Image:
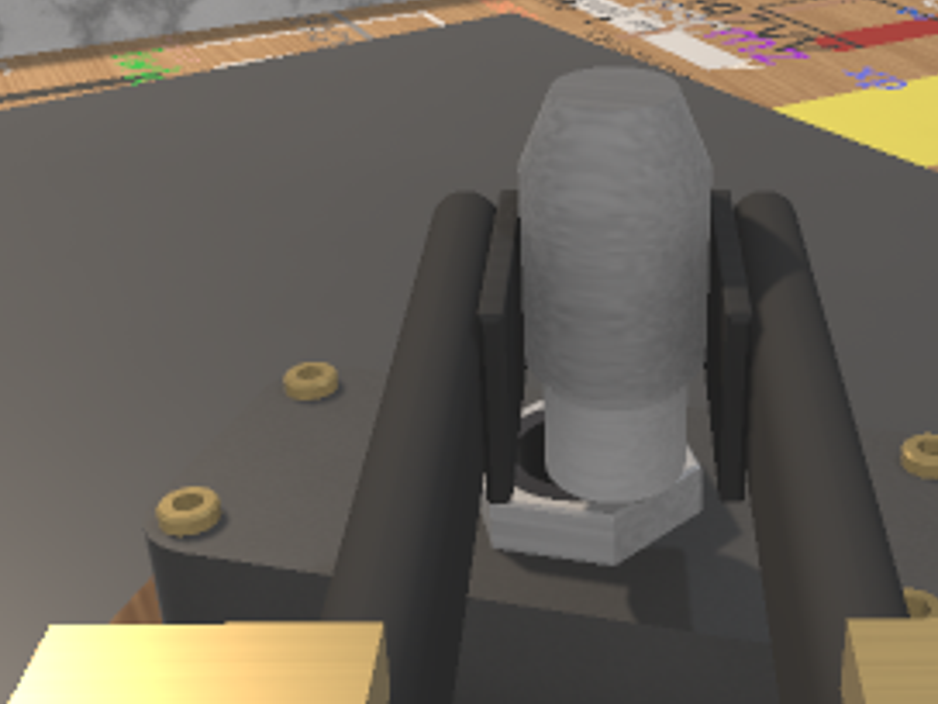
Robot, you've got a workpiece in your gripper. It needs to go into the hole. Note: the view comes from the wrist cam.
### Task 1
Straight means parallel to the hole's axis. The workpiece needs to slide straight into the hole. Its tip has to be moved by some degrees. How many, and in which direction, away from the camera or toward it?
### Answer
2 degrees, toward the camera.

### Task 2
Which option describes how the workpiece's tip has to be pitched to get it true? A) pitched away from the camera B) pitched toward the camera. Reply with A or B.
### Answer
B

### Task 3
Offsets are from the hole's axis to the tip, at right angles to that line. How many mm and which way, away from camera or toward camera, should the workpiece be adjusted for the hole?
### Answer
9.0 mm away from the camera.

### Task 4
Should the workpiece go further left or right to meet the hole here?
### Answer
left

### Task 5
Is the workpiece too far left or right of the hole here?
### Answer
right
